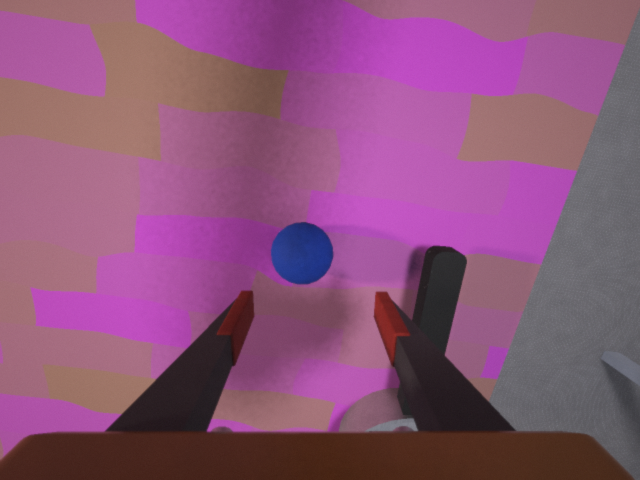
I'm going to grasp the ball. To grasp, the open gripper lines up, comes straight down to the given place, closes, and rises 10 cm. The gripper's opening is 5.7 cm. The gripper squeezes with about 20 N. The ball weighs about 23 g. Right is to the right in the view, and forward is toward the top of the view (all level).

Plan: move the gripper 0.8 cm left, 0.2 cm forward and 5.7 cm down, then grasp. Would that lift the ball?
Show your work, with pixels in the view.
Open fingertips: (258, 258) and (345, 259)
Their height above the table: 2.5 cm
Way in: clear.
The fingers overlap it by 1.7 cm from their tips.
Width at the pads: 3.9 cm
Once gripped, the pads press on it about 10° from head-on.
Weight: about 23 g
Center of mass: (302, 253), 0.3 cm horizontally from the middle of where it's gripped
The pads can hold that.
Answer: Yes.
